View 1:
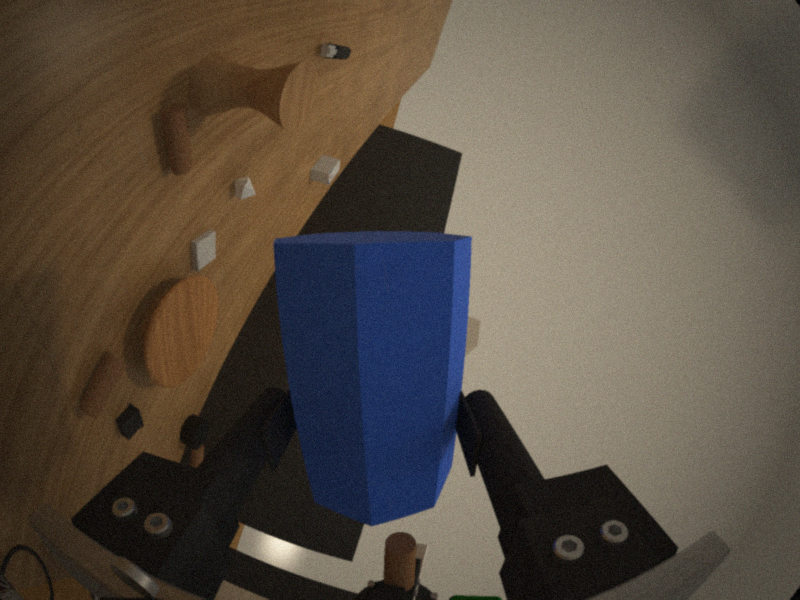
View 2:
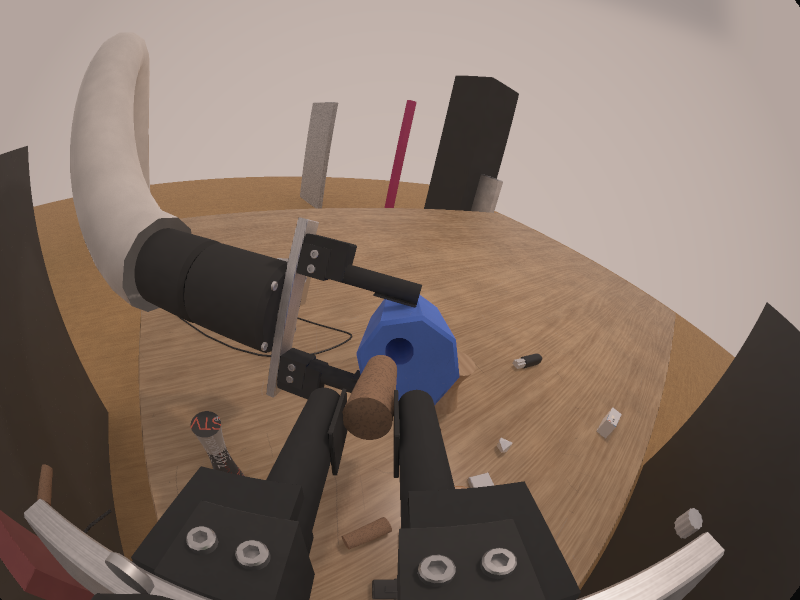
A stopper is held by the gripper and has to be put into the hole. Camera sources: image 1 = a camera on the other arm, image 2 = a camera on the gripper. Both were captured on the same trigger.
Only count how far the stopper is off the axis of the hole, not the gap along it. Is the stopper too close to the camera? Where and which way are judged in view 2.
Yes.

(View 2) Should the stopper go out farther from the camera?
Yes
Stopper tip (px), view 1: [400, 543]
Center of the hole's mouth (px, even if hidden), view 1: [396, 483]
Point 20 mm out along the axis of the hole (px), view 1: [396, 516]
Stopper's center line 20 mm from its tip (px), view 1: [399, 566]
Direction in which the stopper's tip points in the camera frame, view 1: [0.01, -0.98, -0.20]
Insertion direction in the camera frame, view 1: [0.00, -0.97, -0.25]
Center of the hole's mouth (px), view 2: [399, 351]
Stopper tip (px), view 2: [381, 369]
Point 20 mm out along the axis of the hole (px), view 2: [399, 368]
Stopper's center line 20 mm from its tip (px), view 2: [374, 394]
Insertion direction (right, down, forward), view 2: [0.01, -0.16, 0.99]
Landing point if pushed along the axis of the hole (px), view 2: [385, 344]
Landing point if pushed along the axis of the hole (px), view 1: [401, 499]

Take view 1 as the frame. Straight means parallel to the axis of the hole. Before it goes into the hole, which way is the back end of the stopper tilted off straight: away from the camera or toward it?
The back end is tilted 3° toward the camera.

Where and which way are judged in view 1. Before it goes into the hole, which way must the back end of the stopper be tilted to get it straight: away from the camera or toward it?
The back end must be tilted 3° away from the camera.
